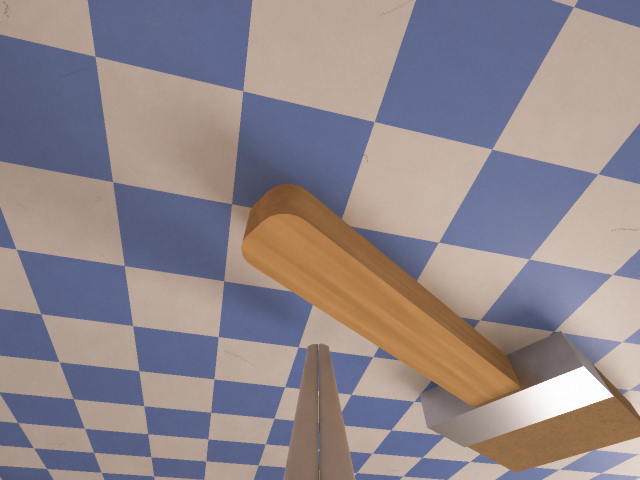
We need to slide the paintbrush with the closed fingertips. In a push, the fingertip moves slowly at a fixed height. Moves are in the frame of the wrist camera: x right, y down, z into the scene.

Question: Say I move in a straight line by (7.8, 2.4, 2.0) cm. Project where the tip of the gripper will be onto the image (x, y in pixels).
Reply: (529, 398)

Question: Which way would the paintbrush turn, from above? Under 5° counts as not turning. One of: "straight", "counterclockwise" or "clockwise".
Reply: straight

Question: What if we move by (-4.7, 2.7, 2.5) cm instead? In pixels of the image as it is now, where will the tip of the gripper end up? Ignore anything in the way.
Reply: (194, 402)
